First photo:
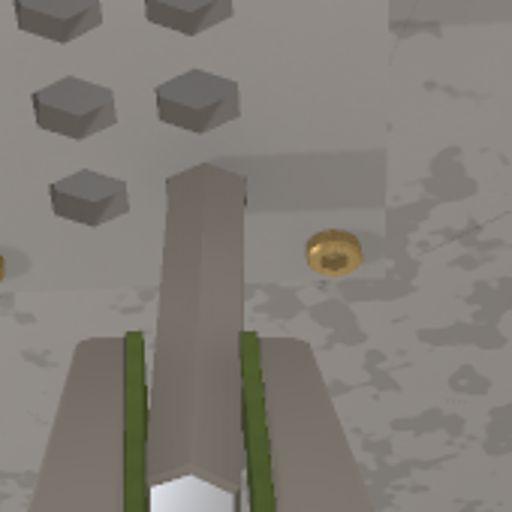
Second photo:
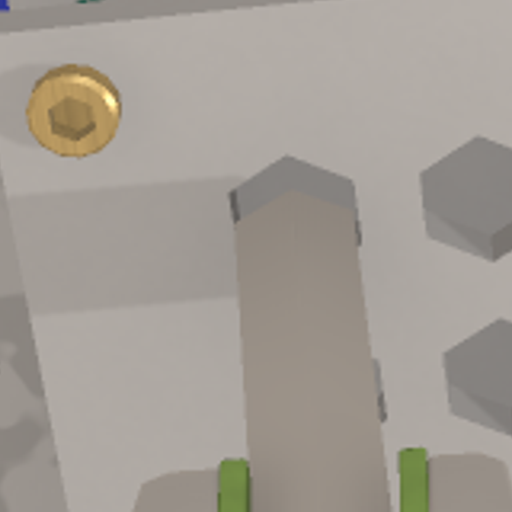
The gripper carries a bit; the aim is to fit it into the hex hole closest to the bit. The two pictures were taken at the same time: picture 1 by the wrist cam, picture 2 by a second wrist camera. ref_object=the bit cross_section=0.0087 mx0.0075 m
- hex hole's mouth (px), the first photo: (206, 192)
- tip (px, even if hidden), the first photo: (207, 191)
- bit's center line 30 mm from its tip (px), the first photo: (195, 445)
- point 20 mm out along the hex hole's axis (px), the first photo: (219, 369)
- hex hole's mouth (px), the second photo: (295, 218)
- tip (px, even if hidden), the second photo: (296, 238)
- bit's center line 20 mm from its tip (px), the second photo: (317, 468)
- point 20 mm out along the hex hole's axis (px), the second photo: (281, 406)
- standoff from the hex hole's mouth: 0.07 cm
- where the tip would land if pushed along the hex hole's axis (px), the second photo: (296, 232)
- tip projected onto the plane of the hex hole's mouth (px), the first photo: (206, 186)
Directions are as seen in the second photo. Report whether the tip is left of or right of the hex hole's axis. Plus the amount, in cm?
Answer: right, 0.01 cm
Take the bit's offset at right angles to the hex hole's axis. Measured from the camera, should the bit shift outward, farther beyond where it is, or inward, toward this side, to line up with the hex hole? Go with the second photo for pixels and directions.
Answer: Inward
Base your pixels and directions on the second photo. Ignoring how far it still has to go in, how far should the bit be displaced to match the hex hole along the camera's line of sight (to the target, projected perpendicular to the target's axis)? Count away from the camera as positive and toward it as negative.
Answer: -1.0 mm
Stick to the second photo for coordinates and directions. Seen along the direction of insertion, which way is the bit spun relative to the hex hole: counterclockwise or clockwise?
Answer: It's spun clockwise.
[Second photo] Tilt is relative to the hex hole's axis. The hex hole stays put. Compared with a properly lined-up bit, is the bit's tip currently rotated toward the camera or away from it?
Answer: The tip is rotated 7.6° toward the camera.
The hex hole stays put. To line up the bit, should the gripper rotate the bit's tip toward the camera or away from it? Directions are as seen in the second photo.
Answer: Rotate the tip 7.6° away from the camera.
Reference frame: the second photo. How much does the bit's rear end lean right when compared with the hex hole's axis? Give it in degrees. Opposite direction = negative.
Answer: +6.2
